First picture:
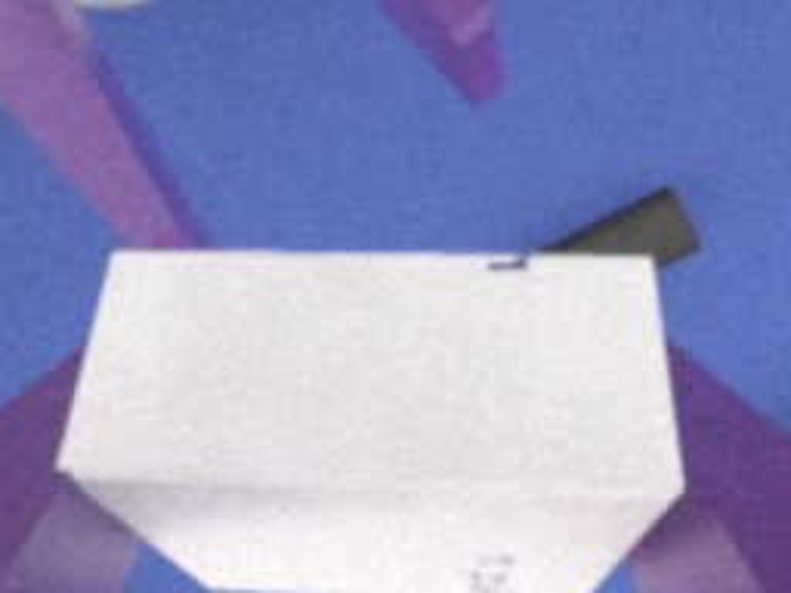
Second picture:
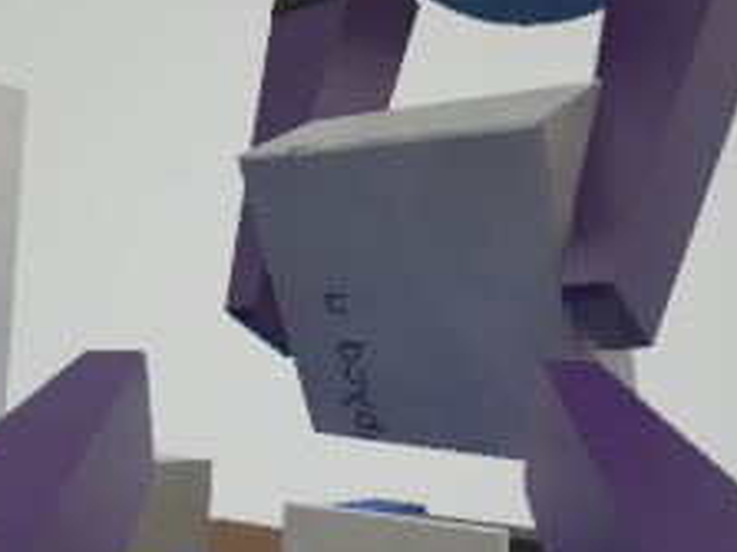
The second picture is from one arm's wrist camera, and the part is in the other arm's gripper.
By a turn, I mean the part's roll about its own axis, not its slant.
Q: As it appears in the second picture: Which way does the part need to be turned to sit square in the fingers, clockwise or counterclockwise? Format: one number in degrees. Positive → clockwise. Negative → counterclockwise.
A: -4

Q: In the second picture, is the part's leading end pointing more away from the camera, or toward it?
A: Toward
